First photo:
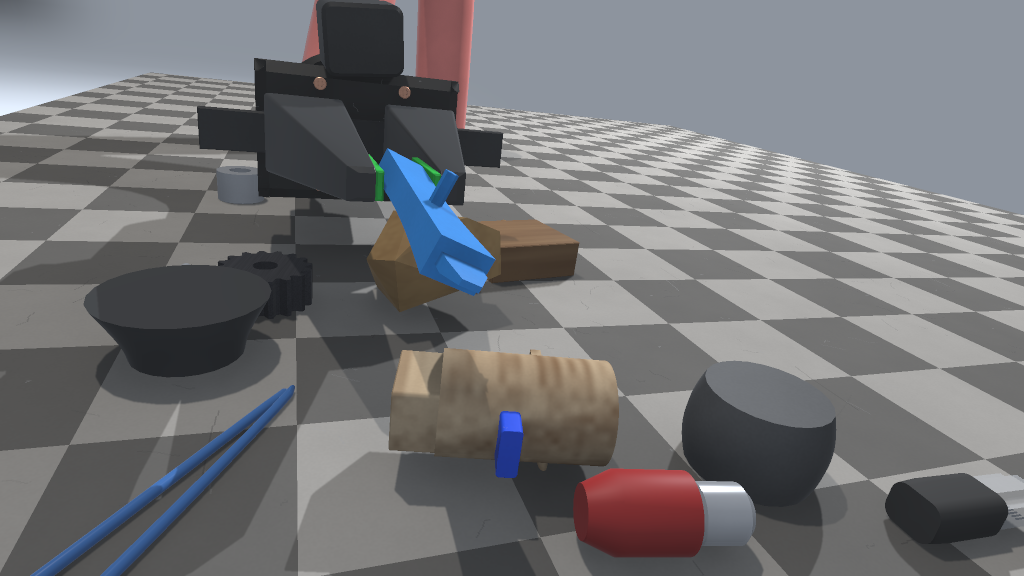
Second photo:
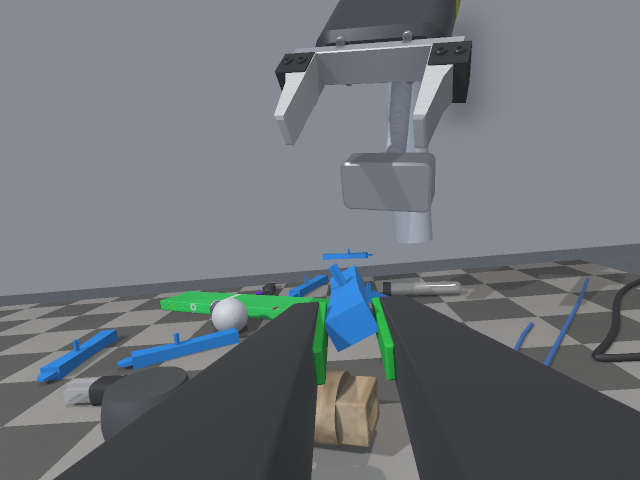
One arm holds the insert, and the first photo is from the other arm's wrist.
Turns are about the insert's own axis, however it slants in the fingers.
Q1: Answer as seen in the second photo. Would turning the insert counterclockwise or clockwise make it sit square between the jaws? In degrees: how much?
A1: clockwise, 24 degrees
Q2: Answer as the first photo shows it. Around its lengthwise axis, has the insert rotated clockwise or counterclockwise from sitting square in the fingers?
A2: clockwise
